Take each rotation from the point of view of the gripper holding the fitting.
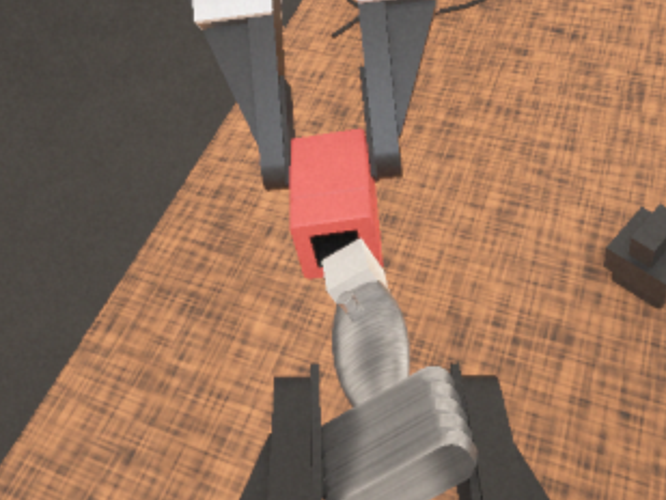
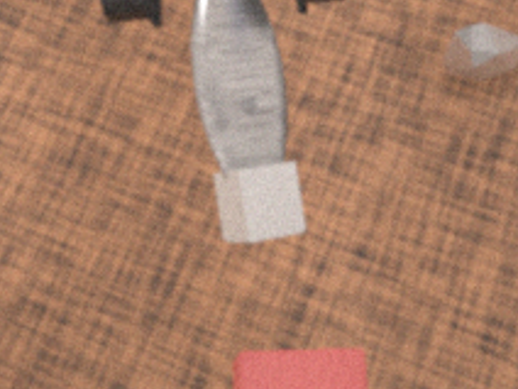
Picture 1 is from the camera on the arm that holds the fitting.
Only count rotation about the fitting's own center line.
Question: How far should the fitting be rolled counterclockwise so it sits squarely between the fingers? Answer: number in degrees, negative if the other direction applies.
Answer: -32
